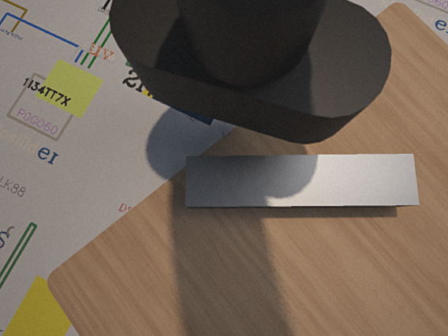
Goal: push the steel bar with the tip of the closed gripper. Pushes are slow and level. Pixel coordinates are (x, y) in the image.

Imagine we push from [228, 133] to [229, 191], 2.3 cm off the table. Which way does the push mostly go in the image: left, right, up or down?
down

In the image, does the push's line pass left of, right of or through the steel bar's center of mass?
Left of it

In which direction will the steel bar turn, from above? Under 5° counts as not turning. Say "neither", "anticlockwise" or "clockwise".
anticlockwise
